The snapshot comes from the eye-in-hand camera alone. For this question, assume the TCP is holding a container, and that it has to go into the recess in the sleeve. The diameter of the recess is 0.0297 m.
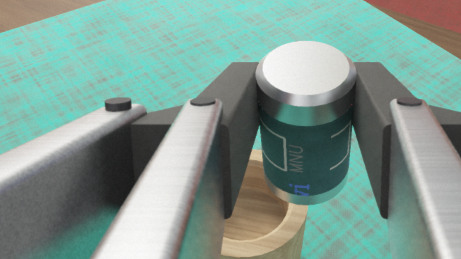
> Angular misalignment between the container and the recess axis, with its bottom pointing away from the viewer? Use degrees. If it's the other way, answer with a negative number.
-1

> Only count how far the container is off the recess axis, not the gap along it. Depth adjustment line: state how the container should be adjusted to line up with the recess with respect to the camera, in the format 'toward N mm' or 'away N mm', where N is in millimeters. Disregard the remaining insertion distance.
toward 1 mm

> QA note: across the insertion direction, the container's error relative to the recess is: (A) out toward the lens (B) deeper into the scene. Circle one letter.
B
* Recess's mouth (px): (244, 197)
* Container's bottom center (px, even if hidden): (306, 174)
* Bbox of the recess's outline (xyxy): [198, 162, 289, 237]
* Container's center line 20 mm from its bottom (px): (306, 130)
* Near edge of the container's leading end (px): (305, 203)
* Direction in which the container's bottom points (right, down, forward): [0.00, 0.77, 0.64]
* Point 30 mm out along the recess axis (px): (245, 136)
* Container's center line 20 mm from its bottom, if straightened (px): (311, 131)
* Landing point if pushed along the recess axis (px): (302, 198)
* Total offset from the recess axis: 19 mm
